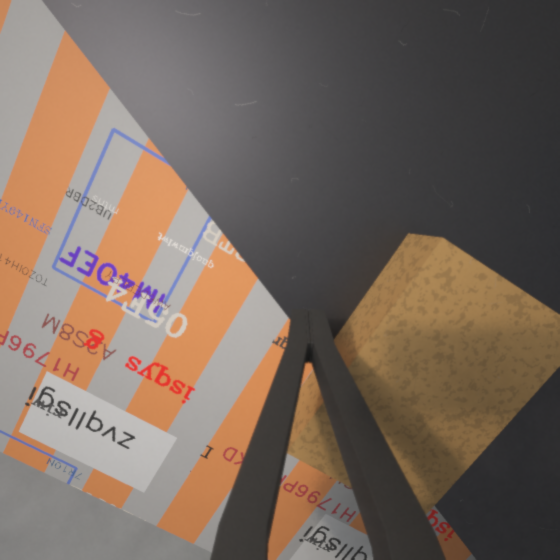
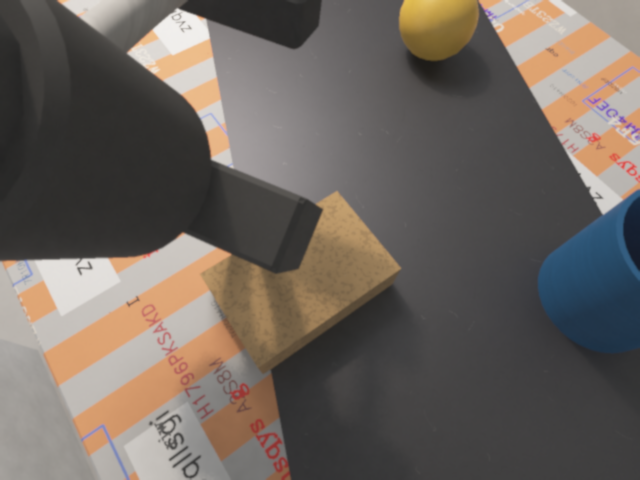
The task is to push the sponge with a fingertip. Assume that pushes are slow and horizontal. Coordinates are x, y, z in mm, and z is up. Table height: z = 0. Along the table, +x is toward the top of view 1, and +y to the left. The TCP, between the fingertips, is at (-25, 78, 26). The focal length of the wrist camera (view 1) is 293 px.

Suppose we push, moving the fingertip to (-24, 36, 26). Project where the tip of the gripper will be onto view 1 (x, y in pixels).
(411, 318)

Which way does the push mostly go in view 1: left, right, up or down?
right

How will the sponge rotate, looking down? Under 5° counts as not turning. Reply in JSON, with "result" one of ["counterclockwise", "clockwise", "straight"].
{"result": "clockwise"}
